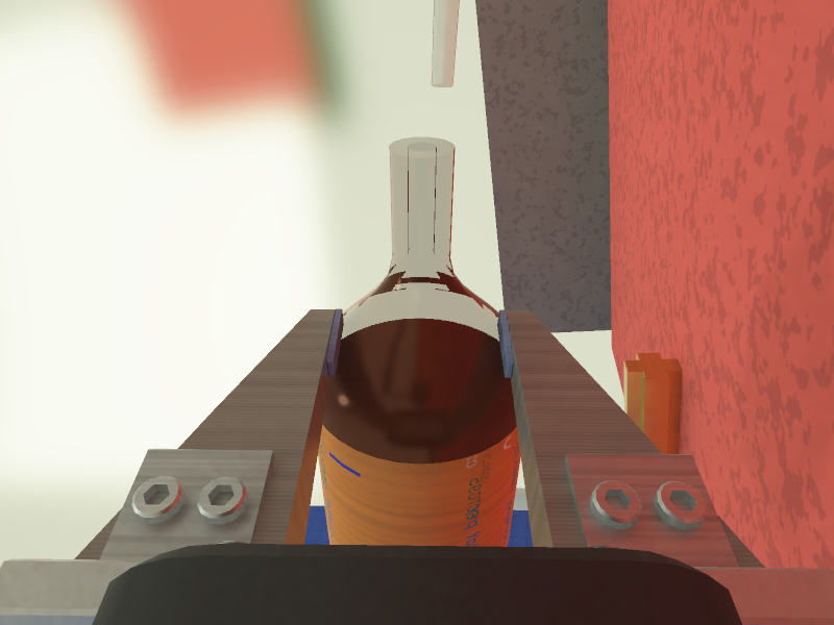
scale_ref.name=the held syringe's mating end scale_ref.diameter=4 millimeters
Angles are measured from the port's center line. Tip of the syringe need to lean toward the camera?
No

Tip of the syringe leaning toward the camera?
Yes

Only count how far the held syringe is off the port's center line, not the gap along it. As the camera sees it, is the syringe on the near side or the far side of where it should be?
the near side

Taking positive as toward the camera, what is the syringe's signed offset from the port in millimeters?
+2.7 mm

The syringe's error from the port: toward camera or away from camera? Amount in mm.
Toward camera, 2.7 mm.

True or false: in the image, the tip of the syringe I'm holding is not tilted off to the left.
False

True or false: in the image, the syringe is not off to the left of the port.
True

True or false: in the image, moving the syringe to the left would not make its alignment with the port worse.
True

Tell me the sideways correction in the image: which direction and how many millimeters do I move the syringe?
Left, 2.9 mm
